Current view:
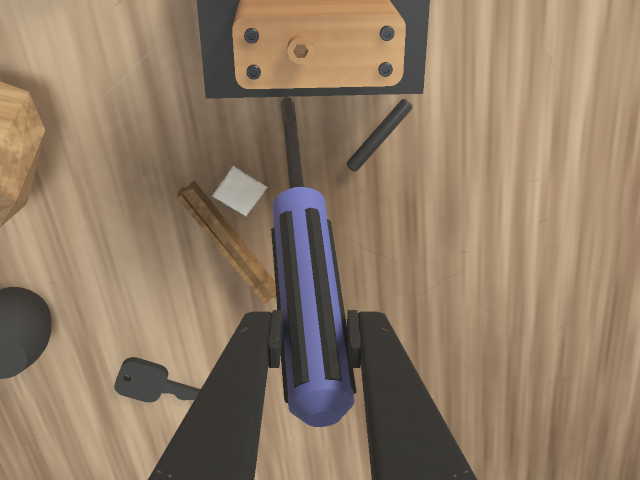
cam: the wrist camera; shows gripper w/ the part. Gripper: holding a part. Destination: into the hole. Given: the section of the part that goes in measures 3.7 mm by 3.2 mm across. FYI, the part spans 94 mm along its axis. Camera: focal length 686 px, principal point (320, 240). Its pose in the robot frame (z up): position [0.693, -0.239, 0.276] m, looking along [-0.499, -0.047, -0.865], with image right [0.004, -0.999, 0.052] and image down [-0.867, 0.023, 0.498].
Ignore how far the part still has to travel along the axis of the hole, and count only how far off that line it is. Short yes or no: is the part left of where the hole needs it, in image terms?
Yes

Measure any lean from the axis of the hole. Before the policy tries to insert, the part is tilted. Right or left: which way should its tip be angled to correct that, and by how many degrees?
Right, 2.1 degrees

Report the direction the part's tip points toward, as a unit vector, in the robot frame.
[0.36, 0.06, -0.93]

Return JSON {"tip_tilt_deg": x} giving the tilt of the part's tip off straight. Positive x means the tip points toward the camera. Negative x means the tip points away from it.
{"tip_tilt_deg": 21.0}

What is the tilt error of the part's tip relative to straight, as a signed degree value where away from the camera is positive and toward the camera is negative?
-21.0°

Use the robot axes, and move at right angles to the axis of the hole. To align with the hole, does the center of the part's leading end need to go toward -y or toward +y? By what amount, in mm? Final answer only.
-y, 4.2 mm

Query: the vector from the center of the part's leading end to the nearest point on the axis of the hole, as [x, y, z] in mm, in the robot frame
[10.4, -4.2, 0.0]

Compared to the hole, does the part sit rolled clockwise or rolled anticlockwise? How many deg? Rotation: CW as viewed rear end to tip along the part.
Clockwise, 0.8°

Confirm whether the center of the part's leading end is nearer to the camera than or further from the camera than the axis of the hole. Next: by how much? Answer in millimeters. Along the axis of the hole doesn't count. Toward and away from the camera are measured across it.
Further, 10.2 mm

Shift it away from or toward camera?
Toward

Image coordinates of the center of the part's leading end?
(287, 101)

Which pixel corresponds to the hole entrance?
(300, 51)

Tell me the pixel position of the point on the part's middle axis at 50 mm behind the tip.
(303, 240)

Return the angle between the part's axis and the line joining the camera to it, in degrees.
39.5°

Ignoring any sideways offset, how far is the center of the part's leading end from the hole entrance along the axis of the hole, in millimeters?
Hard to tell from nearly end-on: about 4 to 26 mm. A side view would settle it.

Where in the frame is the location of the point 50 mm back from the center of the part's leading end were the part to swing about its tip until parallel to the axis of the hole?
(289, 177)

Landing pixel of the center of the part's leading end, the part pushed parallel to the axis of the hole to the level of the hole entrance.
(286, 86)

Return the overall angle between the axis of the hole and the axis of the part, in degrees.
21.1°
